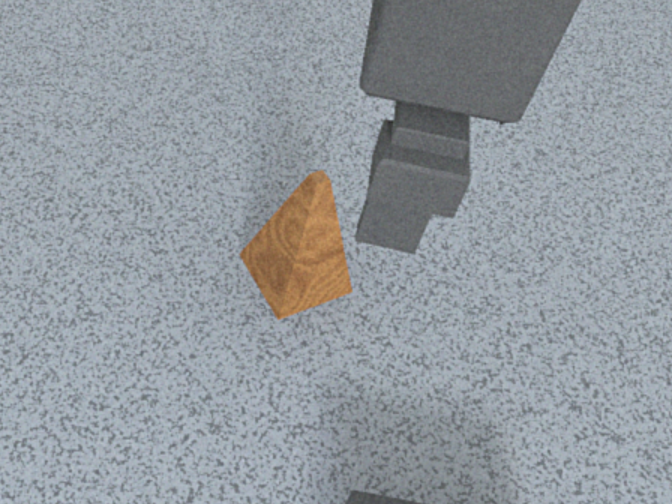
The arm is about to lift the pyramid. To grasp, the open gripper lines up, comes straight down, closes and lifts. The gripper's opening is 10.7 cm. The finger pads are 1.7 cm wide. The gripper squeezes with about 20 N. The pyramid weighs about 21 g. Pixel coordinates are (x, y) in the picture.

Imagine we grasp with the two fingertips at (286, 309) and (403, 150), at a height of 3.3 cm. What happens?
It slips out as the fingers close.
